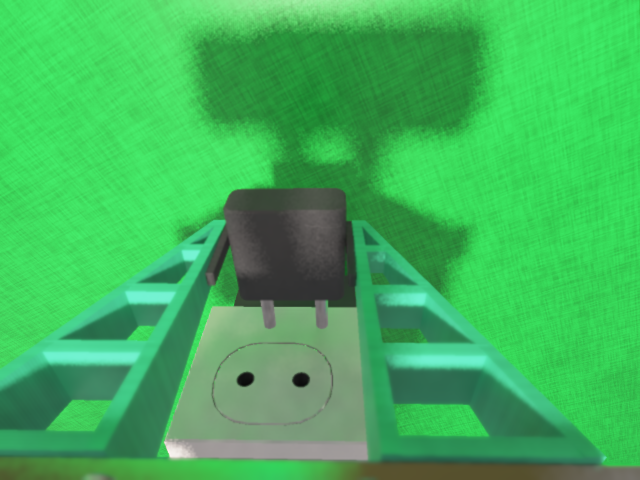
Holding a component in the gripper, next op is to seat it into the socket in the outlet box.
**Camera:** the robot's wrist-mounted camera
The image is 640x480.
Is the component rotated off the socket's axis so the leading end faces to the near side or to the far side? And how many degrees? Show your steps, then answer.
Leading end at (296,325)
50 mm back along its center line: (286,209)
If it were straight, that would be at (289,205)
The difference has a component of 3.7 px to the near side
At about 1.65 px/mm, that's 3.7 / 1.65 = 2.2 mm
Its back end leans asin(2.2 / 50) = 3° that way, so its leading end points to the far side
So: 3° to the far side

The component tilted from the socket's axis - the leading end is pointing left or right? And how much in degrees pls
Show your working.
Leading end at (296,325)
50 mm back along its center line: (286,209)
If it were straight, that would be at (289,205)
The difference has a component of 3.3 px left
At about 3.42 px/mm, that's 3.3 / 3.42 = 1.0 mm
Its back end leans asin(1.0 / 50) = 1° that way, so its leading end points right
So: 1° right

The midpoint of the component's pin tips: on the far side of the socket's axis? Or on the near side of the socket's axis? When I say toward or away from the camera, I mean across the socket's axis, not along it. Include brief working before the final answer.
Leading end at (296,325), socket at (273,379)
Gap along the axis ≈ 8.1 mm
Pushed straight in, it lands at (297,340)
Its miss has a component of 36.0 px to the far side
Scale that way ≈ 2.23 px/mm
Offset = 36.0 / 2.23 = 16.1 mm
So: Far side
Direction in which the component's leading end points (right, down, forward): [0.02, 0.80, 0.59]
